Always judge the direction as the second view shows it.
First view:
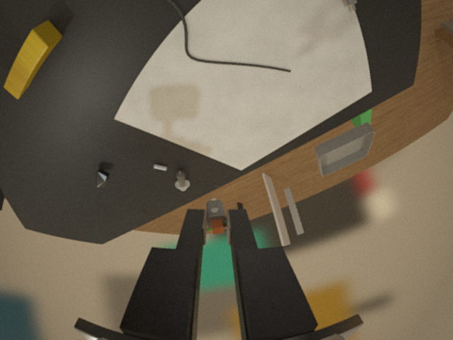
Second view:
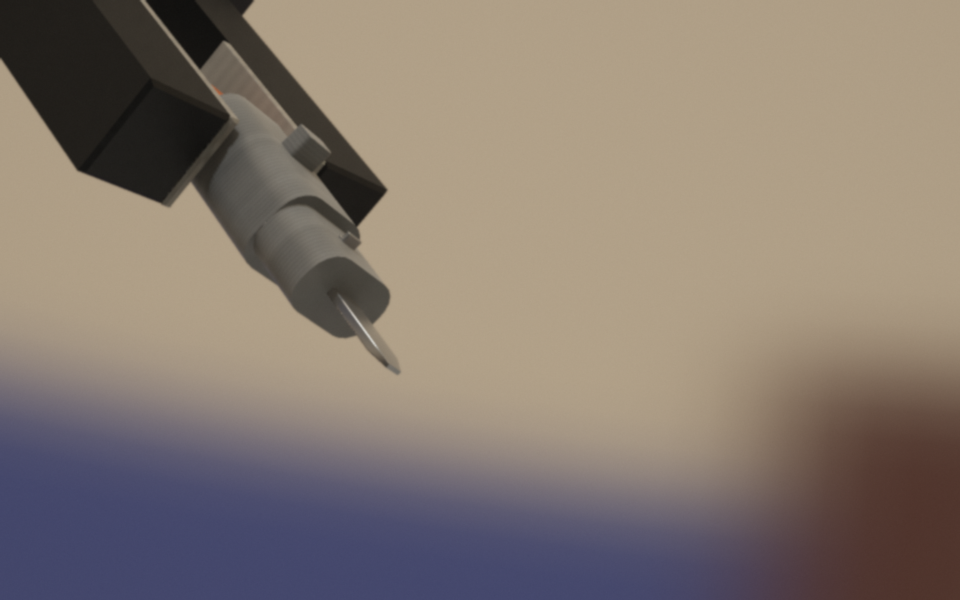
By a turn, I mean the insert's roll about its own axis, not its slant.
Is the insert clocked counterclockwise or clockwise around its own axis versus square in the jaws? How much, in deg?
9° clockwise
